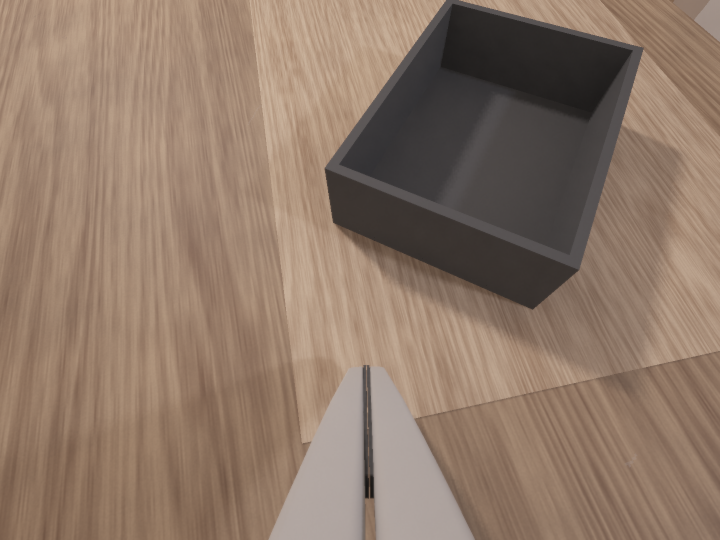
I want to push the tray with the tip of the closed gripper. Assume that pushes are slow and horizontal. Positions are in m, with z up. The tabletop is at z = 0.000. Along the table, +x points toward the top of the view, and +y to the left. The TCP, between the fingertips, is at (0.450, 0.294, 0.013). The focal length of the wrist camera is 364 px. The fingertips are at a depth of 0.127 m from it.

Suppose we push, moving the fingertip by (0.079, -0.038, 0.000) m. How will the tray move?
It slides along with almost no turn.

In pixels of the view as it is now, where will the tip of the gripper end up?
(450, 192)

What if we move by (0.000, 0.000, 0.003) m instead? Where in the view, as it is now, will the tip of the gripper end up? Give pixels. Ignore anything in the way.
(366, 373)

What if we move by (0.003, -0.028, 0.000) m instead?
(445, 365)
